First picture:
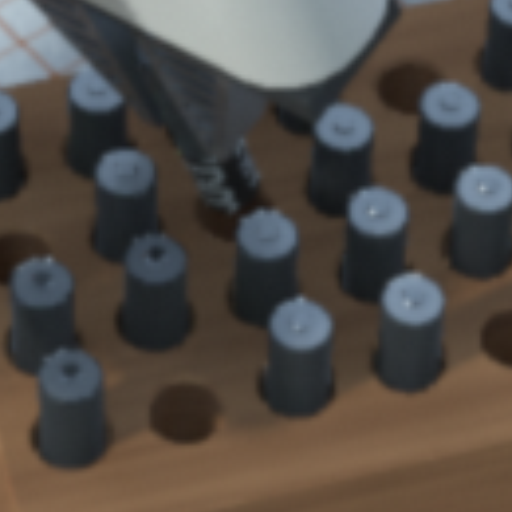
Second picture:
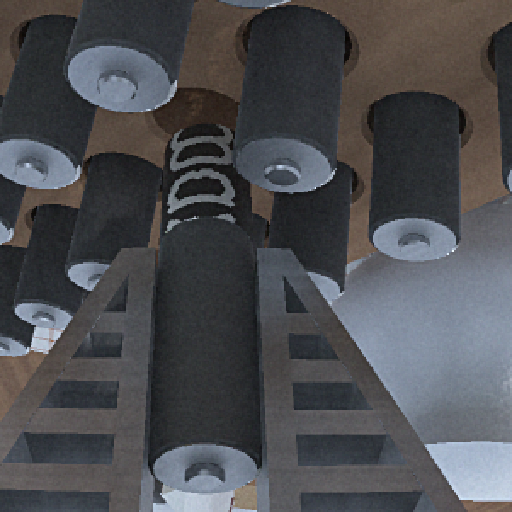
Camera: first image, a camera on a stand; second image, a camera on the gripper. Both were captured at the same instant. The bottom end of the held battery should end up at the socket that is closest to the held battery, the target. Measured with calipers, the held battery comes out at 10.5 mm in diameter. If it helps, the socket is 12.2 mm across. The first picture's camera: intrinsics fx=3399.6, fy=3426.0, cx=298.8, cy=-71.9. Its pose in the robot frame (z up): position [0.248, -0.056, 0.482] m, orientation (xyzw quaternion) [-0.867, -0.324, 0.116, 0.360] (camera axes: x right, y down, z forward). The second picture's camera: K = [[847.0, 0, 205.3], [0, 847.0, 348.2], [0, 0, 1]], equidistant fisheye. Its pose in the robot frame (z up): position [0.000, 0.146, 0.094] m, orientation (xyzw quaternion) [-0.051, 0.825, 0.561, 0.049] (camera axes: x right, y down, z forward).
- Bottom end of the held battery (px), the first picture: [231, 187]
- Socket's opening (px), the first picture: [234, 210]
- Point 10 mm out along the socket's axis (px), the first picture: [235, 172]
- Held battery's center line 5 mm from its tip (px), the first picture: [223, 171]
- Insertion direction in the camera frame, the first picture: [-0.03, 0.70, 0.71]
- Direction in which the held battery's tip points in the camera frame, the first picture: [0.23, 0.59, 0.78]
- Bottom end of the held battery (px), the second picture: [206, 154]
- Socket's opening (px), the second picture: [198, 122]
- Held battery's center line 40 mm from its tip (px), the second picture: [205, 433]
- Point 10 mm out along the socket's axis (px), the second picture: [186, 188]
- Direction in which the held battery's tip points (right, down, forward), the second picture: [0.00, -0.80, 0.60]
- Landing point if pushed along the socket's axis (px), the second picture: [211, 128]
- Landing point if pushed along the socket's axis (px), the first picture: [230, 202]

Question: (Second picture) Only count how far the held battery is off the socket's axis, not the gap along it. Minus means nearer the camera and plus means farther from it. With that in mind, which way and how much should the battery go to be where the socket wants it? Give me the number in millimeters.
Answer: -0.8 mm

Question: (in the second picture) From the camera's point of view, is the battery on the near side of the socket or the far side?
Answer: The far side.

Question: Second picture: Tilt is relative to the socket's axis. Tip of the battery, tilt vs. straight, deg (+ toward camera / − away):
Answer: -16°

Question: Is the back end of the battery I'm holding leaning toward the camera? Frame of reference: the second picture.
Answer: Yes.

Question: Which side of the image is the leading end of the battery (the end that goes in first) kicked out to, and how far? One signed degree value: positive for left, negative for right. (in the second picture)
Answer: 6°

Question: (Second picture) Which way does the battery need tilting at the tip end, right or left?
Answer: Right
